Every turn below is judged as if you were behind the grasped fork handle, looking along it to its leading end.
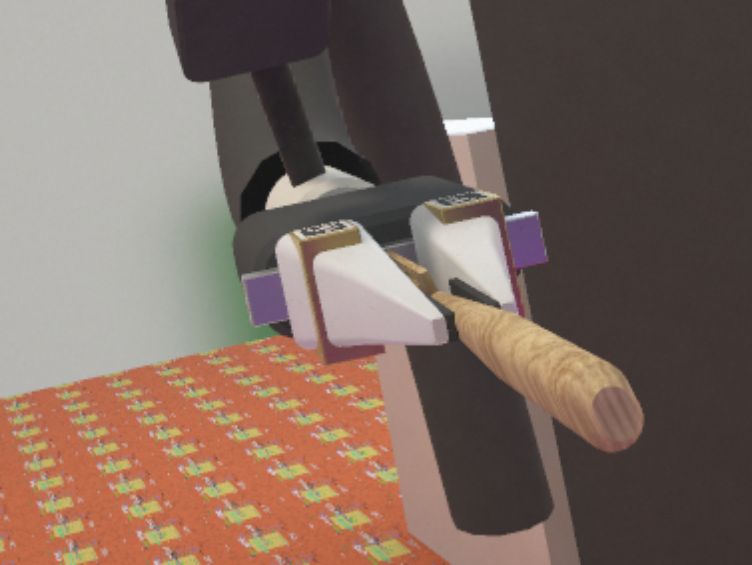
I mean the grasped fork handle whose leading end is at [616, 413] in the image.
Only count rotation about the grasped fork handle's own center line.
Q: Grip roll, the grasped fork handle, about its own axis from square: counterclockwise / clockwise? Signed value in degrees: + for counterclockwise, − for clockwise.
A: -15

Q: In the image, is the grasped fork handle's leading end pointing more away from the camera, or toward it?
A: Toward
